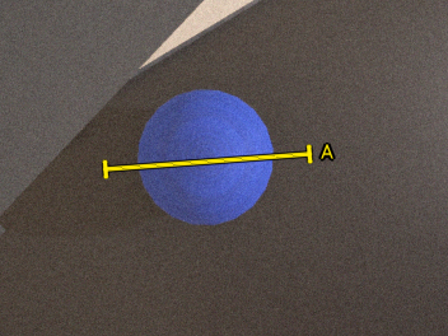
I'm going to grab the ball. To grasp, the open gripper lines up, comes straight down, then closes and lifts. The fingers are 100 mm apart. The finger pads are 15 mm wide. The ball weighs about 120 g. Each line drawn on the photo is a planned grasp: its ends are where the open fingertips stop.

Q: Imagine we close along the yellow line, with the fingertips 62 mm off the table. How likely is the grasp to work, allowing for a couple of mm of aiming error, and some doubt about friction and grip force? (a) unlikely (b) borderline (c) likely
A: a
